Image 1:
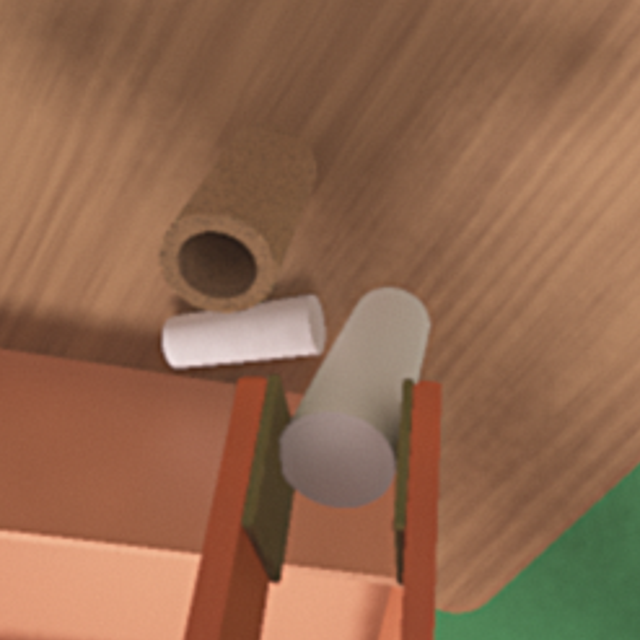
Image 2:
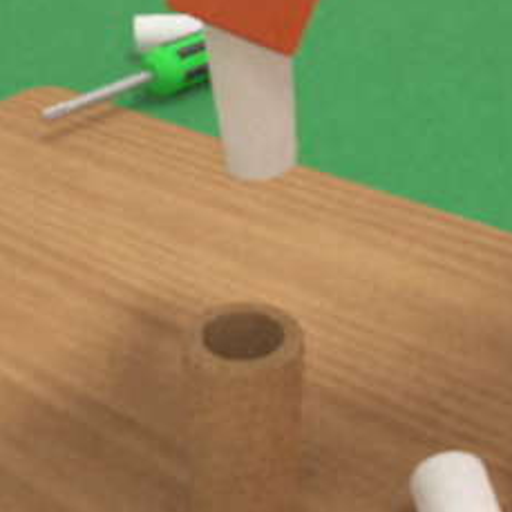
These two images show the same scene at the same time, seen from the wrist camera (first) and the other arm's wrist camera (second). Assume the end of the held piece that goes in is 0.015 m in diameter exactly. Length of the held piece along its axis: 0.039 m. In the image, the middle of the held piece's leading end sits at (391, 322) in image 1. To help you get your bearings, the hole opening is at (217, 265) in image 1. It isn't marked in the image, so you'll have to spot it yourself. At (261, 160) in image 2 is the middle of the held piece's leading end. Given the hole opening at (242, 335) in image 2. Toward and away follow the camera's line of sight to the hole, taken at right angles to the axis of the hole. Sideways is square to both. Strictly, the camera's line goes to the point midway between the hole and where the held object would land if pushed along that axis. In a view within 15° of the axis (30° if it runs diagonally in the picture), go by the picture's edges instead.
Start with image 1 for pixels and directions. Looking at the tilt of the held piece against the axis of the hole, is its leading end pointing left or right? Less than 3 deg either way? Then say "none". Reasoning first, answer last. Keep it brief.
Leading end at (391, 322)
30 mm back along its center line: (352, 420)
If it were straight, that would be at (376, 437)
The difference has a component of 28.7 px left
At about 6.88 px/mm, that's 28.7 / 6.88 = 4.2 mm
Its back end leans asin(4.2 / 30) = 8° that way, so its leading end points right
=> Right
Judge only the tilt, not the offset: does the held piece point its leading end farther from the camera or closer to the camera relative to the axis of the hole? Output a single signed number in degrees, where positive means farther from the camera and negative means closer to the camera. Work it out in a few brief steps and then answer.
Leading end at (391, 322)
30 mm back along its center line: (352, 420)
If it were straight, that would be at (376, 437)
The difference has a component of 8.3 px closer to the camera
At about 5.37 px/mm, that's 8.3 / 5.37 = 1.5 mm
Its back end leans asin(1.5 / 30) = 3° that way, so its leading end points farther from the camera
=> 3
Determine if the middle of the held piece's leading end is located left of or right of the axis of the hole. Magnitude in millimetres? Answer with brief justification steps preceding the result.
Leading end at (391, 322), hole at (217, 265)
Gap along the axis ≈ 17.2 mm
Pushed straight in, it lands at (398, 273)
Its miss has a component of 173.8 px right
Scale that way ≈ 5.21 px/mm
Offset = 173.8 / 5.21 = 33.4 mm
=> 33.4 mm right
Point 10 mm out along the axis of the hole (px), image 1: (203, 292)
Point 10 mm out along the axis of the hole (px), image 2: (241, 289)
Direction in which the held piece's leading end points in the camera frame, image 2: [0.17, 0.67, 0.72]
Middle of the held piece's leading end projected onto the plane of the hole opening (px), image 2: (261, 237)
